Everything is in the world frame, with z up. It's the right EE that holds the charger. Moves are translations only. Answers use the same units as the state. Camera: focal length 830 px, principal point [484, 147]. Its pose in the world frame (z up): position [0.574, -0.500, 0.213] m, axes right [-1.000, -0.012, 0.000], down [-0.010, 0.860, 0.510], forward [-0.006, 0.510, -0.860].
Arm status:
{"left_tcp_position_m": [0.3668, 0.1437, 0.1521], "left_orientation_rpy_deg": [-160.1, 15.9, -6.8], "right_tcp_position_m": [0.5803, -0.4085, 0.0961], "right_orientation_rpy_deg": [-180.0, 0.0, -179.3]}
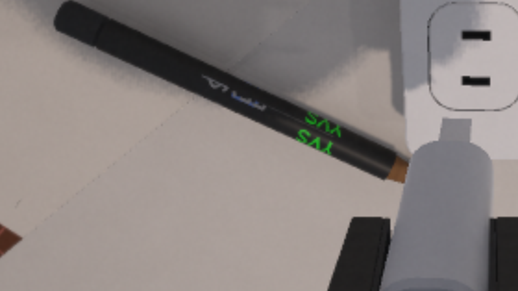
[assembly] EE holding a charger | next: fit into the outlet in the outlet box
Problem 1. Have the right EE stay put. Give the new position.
[0.5803, -0.4085, 0.0961]

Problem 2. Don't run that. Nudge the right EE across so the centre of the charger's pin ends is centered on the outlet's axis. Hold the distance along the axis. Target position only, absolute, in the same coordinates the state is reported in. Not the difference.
[0.5767, -0.4124, 0.0961]
